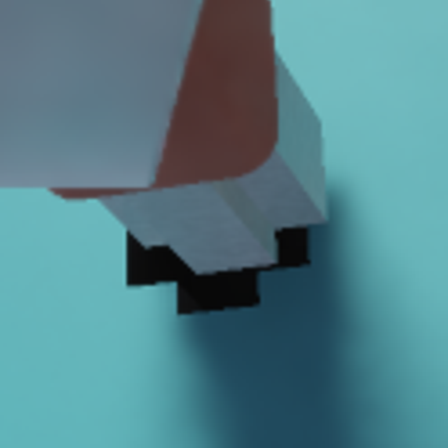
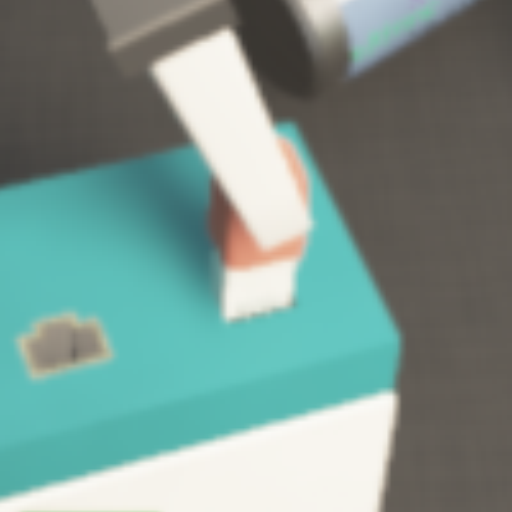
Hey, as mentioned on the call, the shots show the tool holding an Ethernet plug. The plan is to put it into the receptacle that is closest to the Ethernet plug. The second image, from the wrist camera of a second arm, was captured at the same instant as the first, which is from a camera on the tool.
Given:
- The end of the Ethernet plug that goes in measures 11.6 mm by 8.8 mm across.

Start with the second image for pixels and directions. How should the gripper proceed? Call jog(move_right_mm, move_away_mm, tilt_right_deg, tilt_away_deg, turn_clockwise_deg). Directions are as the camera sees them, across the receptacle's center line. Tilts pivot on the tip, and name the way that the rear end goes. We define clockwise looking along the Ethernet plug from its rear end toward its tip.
jog(1.3, 2.1, -1, 0, 0)
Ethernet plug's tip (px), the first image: (234, 186)
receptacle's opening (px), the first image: (215, 225)
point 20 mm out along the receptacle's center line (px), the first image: (115, 102)
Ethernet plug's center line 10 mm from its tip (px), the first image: (185, 125)
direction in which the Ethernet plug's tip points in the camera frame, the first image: [0.36, 0.46, 0.81]
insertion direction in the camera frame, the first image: [0.34, 0.46, 0.82]
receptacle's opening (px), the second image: (257, 298)
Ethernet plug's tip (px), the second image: (250, 298)
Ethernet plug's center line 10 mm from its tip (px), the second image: (253, 260)
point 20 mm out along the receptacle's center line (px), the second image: (262, 222)
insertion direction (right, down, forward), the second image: [-0.12, 0.55, 0.82]
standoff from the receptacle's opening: 2.6 mm
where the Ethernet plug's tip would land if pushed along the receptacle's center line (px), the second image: (249, 307)
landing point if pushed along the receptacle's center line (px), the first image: (245, 200)
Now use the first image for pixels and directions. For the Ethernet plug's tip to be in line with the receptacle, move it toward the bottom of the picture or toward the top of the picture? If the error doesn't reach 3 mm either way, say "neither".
neither
